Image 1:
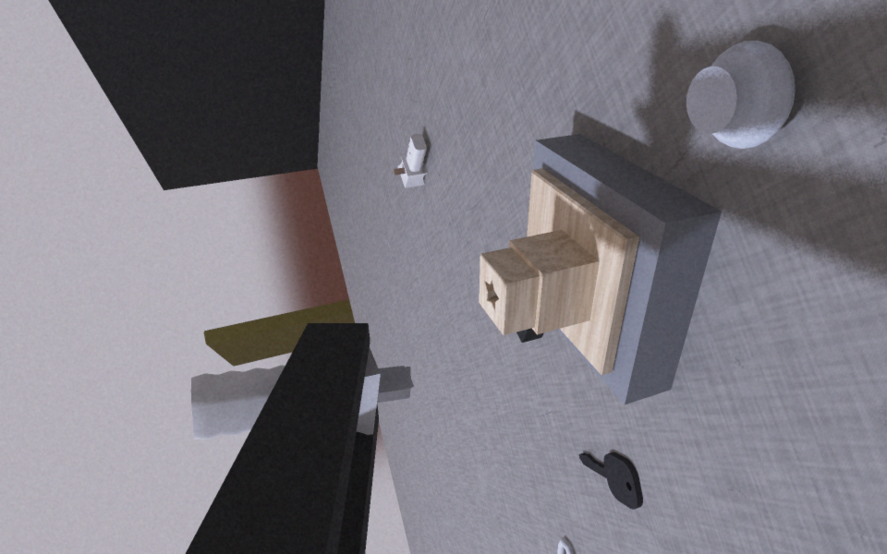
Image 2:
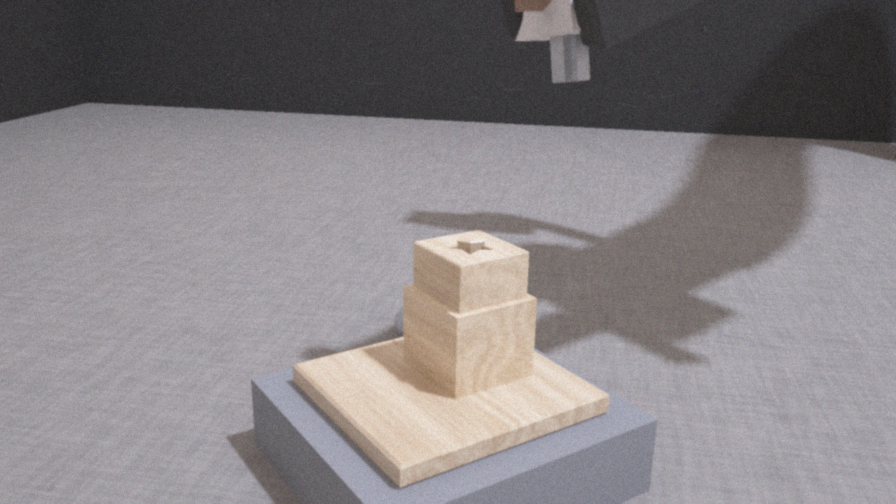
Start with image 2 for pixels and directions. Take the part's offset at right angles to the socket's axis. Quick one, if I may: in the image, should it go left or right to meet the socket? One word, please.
left

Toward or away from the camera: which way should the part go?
Toward the camera

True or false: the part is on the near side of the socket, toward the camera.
False

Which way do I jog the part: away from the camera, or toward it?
toward

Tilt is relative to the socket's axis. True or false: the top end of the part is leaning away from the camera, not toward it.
True

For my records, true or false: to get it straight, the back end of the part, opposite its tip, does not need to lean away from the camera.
True

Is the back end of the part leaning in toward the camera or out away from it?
away

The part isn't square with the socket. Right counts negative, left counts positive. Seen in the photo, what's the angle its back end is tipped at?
7°
